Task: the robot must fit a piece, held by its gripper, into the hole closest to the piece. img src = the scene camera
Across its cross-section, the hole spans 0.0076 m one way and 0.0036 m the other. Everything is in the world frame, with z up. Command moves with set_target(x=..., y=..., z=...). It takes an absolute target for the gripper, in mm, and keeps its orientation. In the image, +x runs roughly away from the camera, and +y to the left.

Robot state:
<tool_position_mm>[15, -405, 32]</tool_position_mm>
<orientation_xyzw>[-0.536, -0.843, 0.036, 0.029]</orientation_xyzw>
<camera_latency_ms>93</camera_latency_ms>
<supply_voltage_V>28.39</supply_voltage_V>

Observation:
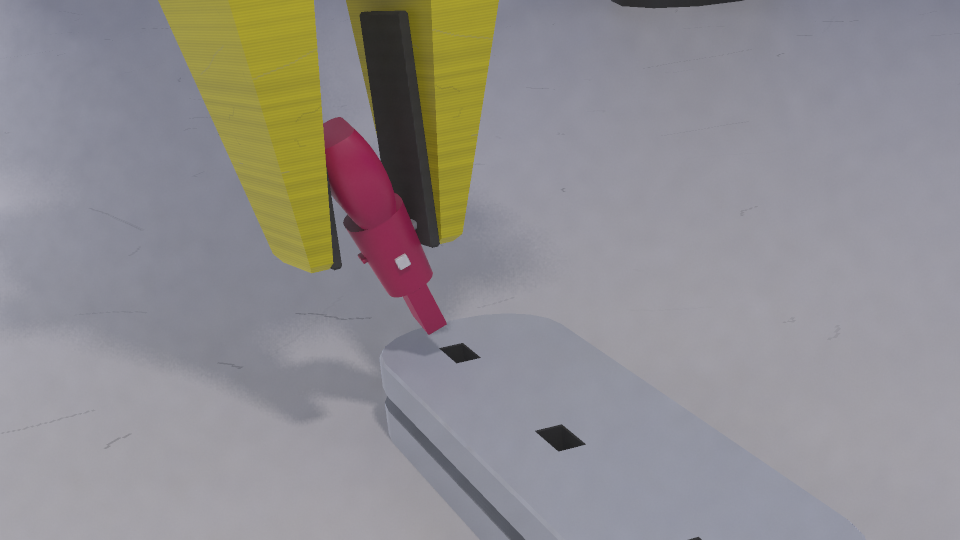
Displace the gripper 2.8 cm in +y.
set_target(x=15, y=-377, z=32)
